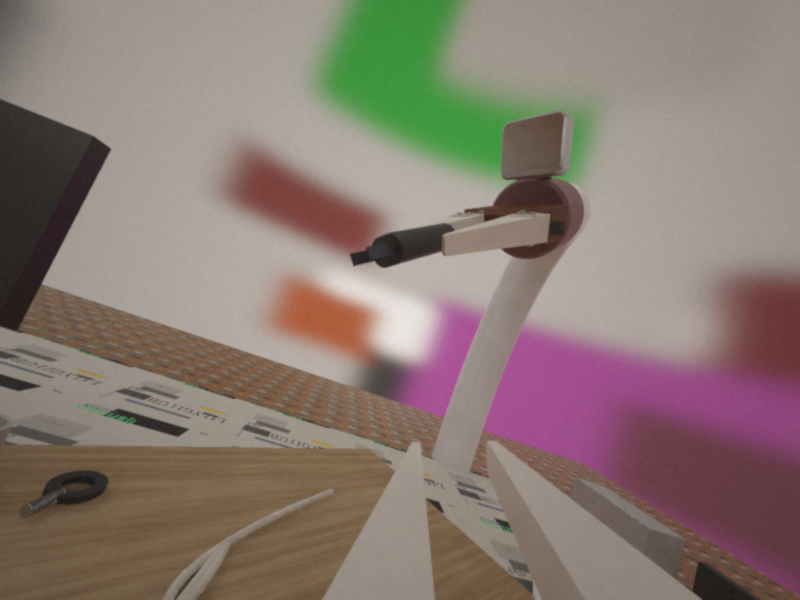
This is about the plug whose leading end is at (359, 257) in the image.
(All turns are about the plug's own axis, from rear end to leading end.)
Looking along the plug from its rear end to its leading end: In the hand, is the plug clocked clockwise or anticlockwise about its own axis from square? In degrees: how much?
clockwise, 18°
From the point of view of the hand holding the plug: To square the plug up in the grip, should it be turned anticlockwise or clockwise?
anticlockwise
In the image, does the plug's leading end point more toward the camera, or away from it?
toward
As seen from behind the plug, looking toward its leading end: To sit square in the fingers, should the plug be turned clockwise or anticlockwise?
anticlockwise
